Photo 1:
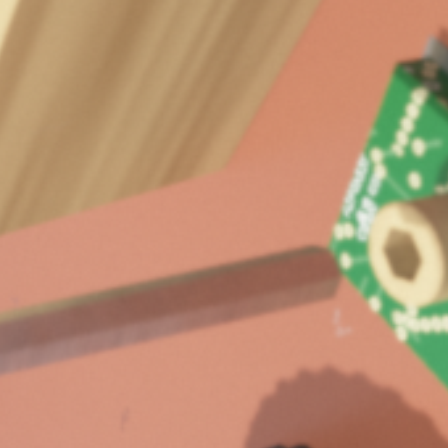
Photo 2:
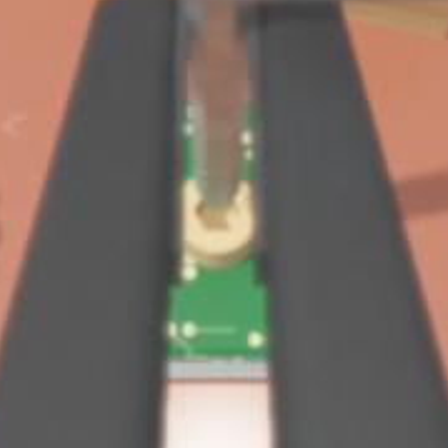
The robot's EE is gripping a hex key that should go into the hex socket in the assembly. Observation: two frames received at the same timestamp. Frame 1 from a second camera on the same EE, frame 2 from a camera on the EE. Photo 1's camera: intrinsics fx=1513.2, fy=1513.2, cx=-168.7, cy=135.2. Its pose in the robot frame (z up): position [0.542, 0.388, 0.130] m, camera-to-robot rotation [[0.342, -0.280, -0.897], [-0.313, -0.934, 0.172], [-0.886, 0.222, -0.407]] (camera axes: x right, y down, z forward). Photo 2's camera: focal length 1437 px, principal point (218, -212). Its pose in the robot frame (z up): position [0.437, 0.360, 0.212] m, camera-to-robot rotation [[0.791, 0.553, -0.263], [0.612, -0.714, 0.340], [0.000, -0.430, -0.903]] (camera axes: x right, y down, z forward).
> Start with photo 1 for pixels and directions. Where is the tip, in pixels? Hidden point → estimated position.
(326, 270)
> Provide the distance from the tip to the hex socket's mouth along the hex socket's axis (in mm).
9.5 mm
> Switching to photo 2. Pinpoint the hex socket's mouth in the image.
(217, 210)
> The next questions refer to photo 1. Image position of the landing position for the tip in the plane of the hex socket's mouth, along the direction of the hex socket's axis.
(402, 253)
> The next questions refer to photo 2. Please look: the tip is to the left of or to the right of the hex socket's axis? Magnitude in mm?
right, 0.1 mm
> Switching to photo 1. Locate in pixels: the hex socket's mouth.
(402, 254)
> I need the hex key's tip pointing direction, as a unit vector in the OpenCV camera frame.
[0.93, -0.16, 0.32]
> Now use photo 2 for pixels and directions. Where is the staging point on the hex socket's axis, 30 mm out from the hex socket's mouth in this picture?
(217, 135)
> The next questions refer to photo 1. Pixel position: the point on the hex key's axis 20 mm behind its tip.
(157, 308)
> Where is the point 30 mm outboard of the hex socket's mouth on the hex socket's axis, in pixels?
(151, 309)
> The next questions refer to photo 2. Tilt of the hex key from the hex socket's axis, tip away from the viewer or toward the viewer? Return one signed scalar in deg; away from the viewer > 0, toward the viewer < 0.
0.2
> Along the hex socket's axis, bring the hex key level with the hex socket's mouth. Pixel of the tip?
(218, 210)
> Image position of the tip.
(218, 189)
